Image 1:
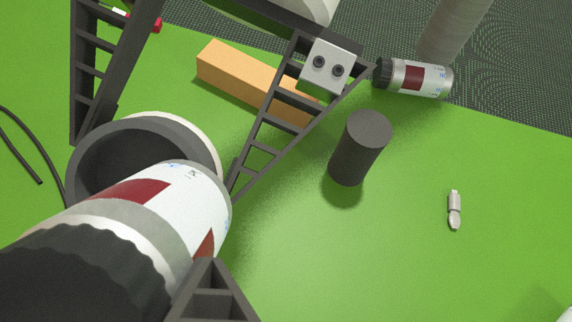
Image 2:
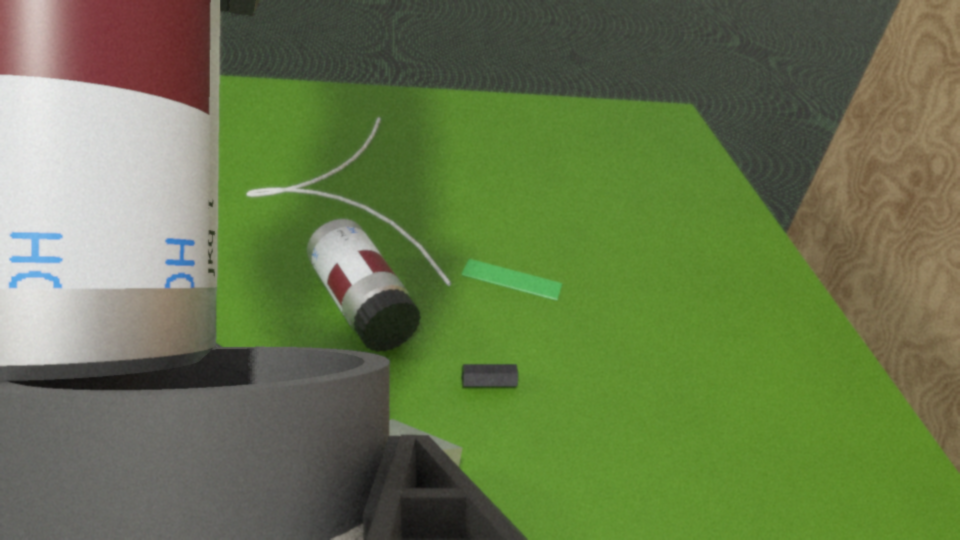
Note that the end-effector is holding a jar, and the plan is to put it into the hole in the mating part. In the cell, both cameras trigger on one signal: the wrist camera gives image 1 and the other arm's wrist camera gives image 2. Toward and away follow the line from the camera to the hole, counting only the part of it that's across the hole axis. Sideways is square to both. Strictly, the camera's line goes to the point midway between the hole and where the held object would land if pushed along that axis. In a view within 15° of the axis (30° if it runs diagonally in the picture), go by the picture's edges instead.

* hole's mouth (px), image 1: (136,191)
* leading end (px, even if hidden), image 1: (181,209)
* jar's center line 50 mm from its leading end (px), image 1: (125,266)
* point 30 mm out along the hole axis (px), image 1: (97,215)
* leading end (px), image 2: (72,363)
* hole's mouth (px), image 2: (200,364)
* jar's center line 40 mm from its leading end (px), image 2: (76,75)
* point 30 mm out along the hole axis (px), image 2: (201,149)
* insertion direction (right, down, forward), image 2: [0.00, 1.00, -0.02]
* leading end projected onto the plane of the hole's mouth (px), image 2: (72,365)
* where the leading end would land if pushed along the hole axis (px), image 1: (181,208)
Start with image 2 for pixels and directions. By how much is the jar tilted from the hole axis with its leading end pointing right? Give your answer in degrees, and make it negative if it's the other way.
0
